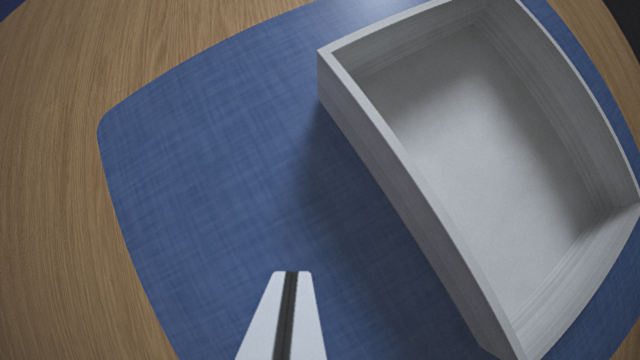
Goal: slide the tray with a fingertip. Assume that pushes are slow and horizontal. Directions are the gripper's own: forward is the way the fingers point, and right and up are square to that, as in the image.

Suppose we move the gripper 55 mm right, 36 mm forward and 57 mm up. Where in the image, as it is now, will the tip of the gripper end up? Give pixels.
(430, 100)

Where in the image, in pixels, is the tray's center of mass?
(505, 154)

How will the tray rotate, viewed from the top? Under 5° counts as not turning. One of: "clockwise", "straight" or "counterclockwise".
clockwise
